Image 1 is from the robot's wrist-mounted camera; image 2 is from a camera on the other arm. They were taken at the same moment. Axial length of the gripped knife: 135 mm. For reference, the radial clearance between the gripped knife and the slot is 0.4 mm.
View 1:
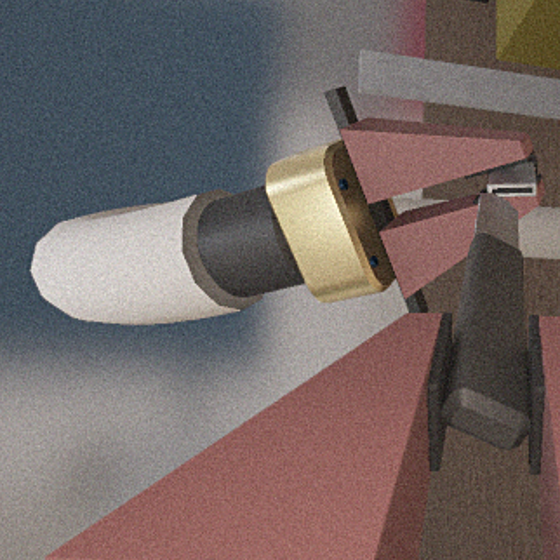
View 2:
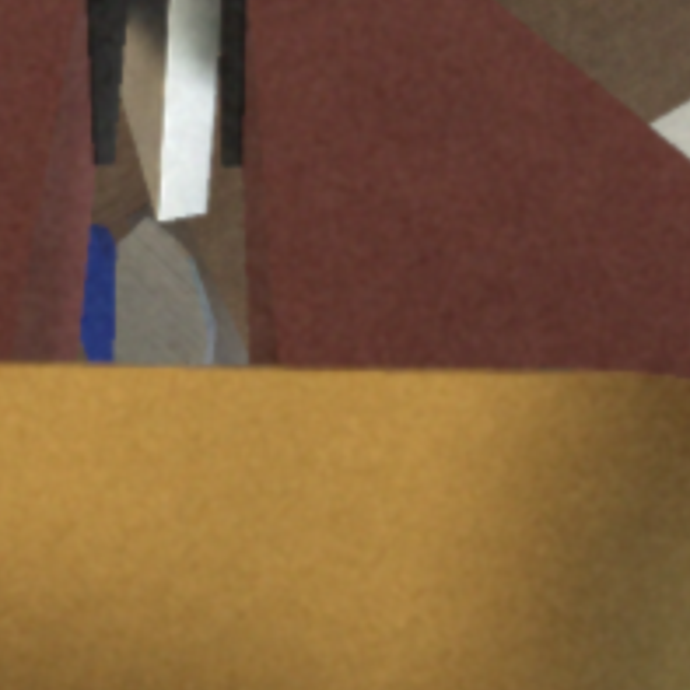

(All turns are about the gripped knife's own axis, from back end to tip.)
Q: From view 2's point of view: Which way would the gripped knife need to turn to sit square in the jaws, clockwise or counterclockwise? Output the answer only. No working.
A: clockwise

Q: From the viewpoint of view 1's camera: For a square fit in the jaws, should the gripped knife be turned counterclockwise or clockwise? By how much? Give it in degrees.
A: counterclockwise, 26°

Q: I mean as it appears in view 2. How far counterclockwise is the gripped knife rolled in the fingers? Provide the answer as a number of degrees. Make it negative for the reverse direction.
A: 26
